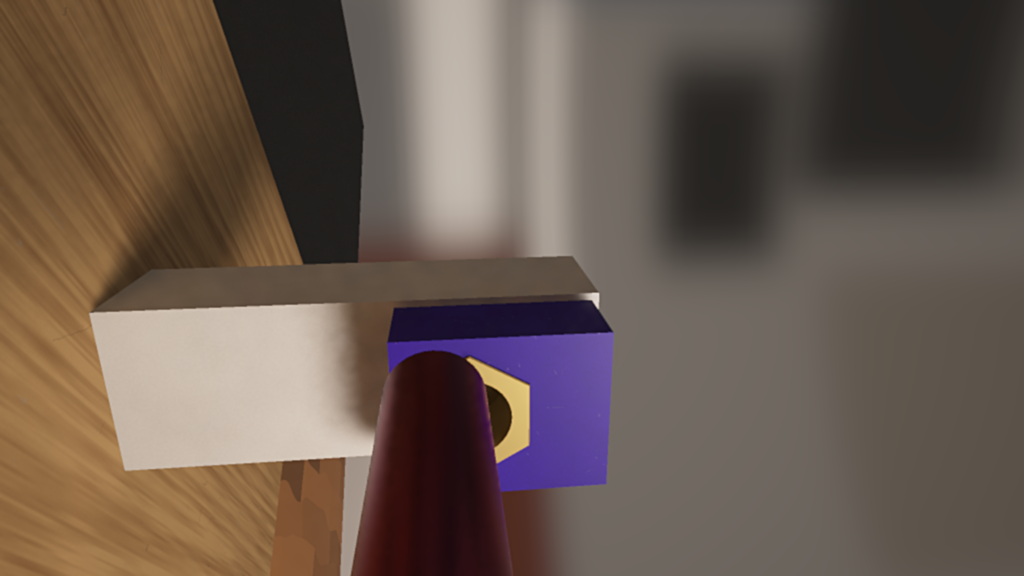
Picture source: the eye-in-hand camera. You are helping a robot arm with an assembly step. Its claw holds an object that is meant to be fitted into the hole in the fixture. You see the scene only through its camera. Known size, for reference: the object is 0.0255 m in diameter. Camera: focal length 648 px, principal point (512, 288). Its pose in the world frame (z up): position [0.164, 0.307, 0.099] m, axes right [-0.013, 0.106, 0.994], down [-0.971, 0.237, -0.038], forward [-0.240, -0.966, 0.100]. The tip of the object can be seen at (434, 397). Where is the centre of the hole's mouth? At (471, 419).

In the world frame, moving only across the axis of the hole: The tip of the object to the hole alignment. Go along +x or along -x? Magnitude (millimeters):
-x, 27.7 mm
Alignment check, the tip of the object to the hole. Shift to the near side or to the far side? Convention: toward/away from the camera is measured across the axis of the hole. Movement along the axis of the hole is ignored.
far side
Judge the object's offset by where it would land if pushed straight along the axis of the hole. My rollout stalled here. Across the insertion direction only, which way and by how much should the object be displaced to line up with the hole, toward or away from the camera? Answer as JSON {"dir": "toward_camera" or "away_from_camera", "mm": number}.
{"dir": "away_from_camera", "mm": 27.9}
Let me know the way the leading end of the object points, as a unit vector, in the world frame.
[0.08, -1.00, 0.00]
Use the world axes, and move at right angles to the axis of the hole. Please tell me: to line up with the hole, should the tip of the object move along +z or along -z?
+z
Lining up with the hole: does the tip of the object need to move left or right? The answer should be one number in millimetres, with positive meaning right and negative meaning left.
9.7
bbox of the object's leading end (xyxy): [382, 350, 485, 442]
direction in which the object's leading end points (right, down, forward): [-0.11, -0.32, 0.94]
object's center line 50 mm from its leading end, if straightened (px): (433, 534)
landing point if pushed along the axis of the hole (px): (435, 339)
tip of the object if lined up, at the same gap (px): (477, 490)
